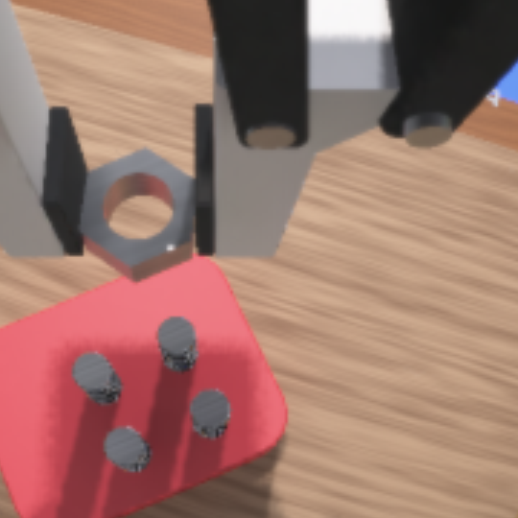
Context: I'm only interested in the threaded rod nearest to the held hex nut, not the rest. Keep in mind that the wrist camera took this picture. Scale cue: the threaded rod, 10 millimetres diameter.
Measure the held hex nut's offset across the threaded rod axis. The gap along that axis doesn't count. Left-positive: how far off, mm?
1.7 mm

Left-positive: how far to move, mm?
-1.7 mm

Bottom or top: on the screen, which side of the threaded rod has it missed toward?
bottom

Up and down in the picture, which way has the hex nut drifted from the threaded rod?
Down
